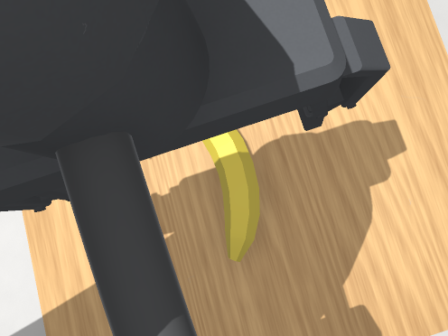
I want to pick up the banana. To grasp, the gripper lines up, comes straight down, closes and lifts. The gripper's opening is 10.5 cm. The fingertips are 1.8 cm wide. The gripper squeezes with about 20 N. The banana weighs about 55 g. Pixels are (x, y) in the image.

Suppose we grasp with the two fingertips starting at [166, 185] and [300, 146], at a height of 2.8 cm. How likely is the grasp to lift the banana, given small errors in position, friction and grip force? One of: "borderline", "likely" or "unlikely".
unlikely
